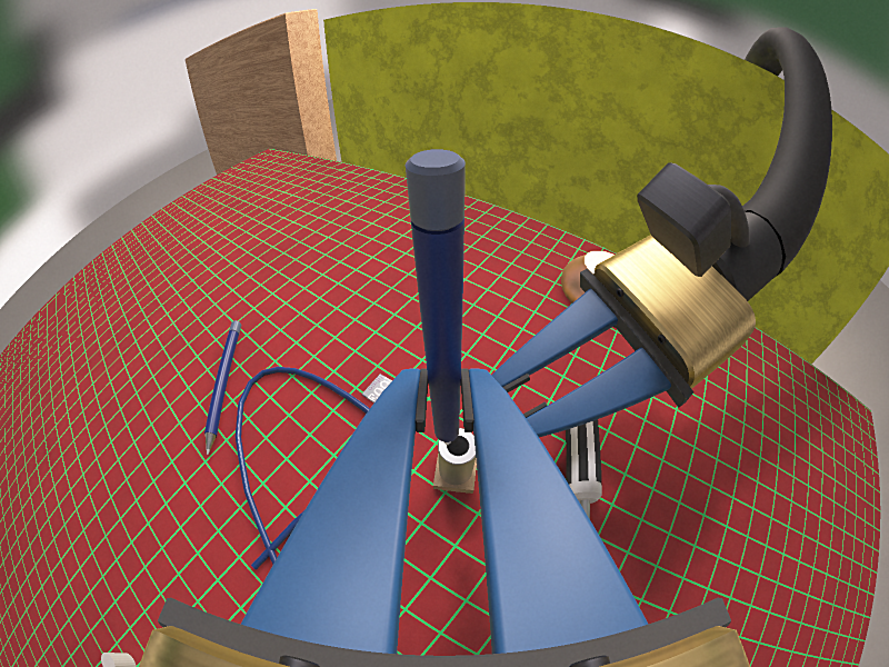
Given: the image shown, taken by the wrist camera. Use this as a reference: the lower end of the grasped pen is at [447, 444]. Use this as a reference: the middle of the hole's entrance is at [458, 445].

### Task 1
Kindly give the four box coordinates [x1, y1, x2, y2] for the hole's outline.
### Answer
[446, 435, 469, 456]

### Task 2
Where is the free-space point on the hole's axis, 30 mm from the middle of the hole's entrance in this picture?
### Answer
[460, 419]

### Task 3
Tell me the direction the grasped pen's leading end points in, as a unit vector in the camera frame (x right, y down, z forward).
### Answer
[0.02, 0.63, 0.78]

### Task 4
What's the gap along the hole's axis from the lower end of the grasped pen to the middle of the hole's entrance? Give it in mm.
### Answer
19.0 mm

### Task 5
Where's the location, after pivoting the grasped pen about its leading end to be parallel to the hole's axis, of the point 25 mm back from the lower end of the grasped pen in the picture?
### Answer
[447, 420]

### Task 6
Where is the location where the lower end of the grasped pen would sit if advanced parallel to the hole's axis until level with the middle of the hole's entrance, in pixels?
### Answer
[447, 458]

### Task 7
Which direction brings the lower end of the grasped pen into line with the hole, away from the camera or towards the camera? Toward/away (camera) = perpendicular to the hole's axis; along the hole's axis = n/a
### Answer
Away

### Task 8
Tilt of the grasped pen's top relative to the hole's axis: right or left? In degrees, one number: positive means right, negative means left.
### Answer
-1

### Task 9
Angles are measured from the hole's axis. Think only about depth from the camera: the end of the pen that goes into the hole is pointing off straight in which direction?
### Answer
Away from the camera

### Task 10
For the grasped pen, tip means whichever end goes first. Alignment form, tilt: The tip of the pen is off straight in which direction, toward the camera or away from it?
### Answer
The tip is off straight by 2° away from the camera.
